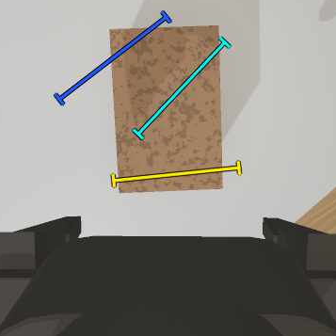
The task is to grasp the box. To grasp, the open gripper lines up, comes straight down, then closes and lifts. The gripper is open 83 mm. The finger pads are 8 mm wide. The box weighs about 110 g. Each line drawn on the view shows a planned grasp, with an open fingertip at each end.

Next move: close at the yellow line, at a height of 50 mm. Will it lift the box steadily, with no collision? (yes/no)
yes
